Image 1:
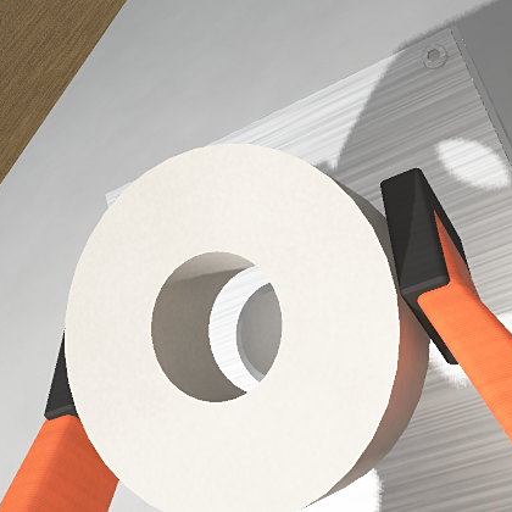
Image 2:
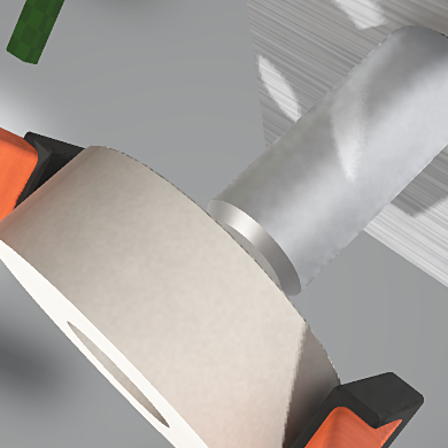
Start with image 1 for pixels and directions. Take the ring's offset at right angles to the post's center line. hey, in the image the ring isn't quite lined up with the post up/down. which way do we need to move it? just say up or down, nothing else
down

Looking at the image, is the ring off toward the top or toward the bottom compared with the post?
It's off toward the top of the image.
